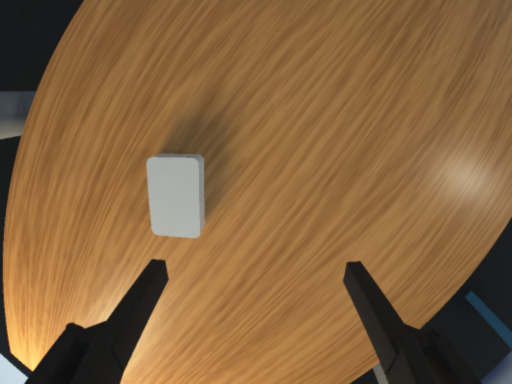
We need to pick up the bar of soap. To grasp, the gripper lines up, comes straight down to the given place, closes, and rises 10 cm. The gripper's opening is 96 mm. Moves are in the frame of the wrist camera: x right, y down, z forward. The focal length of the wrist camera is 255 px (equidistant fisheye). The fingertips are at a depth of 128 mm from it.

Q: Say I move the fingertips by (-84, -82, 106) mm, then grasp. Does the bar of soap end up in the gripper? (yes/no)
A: no
